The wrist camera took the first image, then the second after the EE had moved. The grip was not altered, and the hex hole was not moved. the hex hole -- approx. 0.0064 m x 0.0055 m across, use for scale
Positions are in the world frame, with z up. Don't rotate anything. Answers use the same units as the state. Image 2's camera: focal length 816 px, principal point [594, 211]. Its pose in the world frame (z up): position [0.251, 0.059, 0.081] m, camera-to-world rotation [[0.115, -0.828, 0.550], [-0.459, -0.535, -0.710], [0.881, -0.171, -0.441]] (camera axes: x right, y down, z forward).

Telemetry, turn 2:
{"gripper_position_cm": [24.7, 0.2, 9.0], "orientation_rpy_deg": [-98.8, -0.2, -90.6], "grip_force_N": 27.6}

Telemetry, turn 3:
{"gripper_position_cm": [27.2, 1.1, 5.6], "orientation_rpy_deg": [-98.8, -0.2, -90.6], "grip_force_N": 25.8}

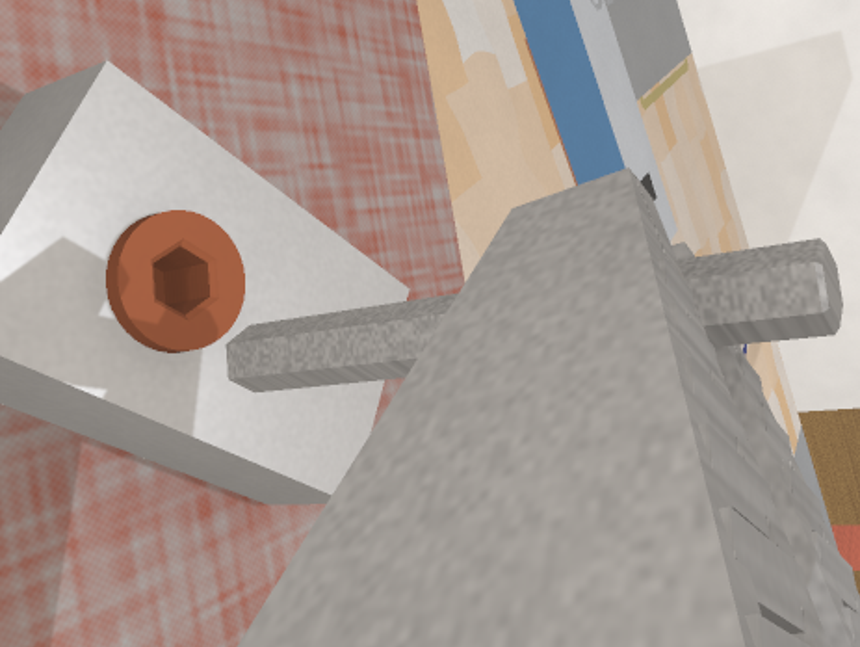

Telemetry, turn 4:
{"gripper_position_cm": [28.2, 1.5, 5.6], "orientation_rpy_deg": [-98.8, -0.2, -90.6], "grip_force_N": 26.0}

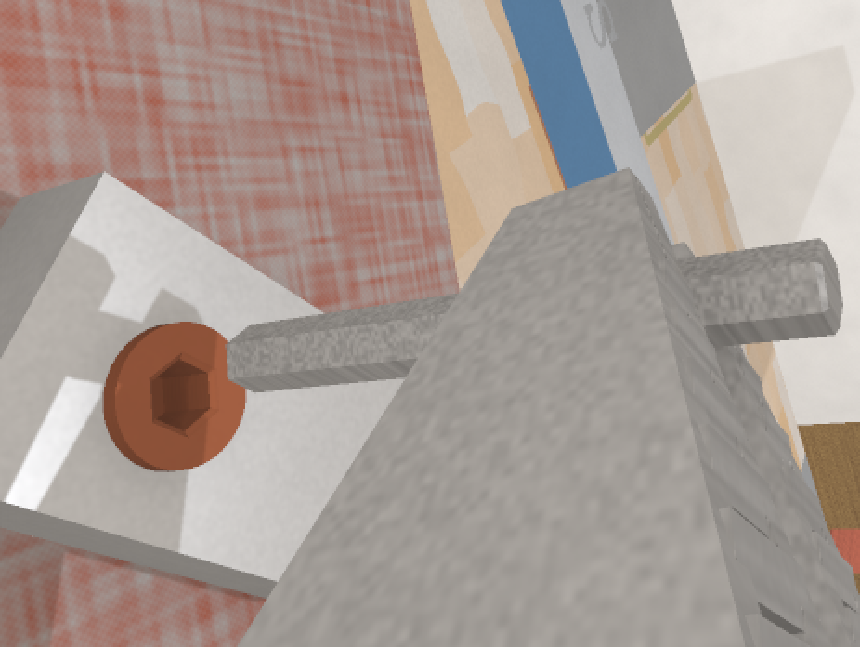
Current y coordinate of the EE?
1.5

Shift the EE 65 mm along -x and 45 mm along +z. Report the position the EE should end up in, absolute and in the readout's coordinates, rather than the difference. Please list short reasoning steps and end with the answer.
Now at [28.2, 1.5, 5.6]
Move by [-6.5, 0.0, 4.5]
x: 28.2 - 6.5 = 21.7
y: 1.5 + 0.0 = 1.5
z: 5.6 + 4.5 = 10.1
=> [21.7, 1.5, 10.1]
